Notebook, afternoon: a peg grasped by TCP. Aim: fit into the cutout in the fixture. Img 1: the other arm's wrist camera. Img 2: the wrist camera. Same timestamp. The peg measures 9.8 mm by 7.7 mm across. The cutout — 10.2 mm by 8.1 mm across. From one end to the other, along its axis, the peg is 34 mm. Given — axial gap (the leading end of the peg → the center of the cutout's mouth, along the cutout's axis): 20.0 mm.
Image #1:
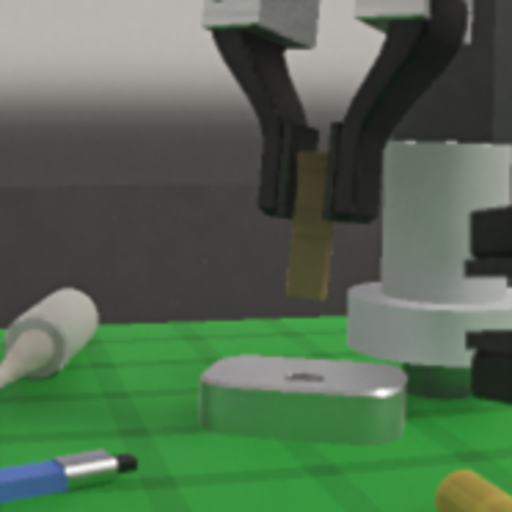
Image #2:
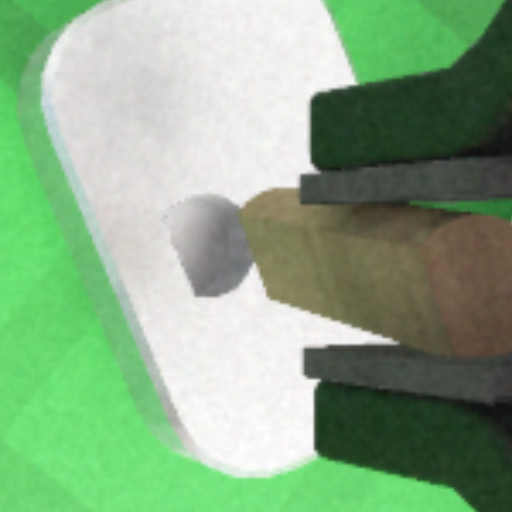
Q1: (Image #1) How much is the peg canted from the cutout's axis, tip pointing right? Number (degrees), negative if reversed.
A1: -5
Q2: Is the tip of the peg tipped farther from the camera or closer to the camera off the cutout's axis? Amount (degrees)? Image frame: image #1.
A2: farther, 2°
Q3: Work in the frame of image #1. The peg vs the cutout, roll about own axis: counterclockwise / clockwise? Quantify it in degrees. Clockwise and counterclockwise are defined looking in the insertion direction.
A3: clockwise, 1°
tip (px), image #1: (306, 296)
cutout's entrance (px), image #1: (304, 377)
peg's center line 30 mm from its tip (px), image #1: (318, 170)
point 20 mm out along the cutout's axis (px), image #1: (306, 296)
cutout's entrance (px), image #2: (207, 245)
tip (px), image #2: (281, 244)
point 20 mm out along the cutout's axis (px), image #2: (280, 245)
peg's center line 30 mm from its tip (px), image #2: (446, 282)
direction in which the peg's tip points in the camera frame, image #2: [-0.17, -0.12, 0.98]
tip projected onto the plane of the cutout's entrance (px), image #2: (208, 244)
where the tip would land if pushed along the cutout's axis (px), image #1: (304, 377)
